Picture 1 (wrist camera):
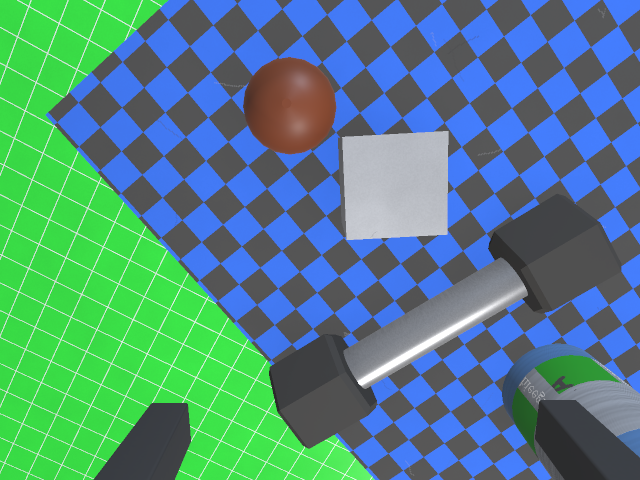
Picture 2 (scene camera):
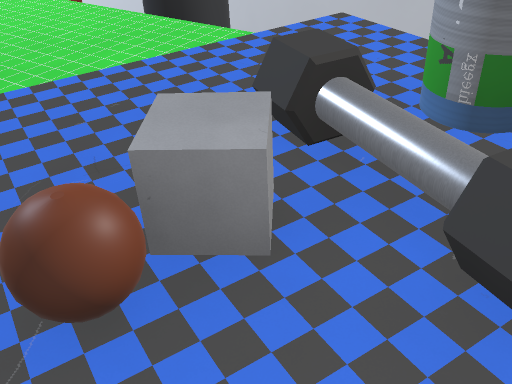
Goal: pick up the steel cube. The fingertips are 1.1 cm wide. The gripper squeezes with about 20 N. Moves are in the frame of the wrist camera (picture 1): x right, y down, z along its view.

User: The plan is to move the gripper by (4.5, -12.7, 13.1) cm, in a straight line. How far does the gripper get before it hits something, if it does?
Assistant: About 13.8 cm

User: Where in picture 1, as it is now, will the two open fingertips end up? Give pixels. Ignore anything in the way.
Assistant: (346, 84) and (500, 83)

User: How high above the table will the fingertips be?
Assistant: 0.1 cm
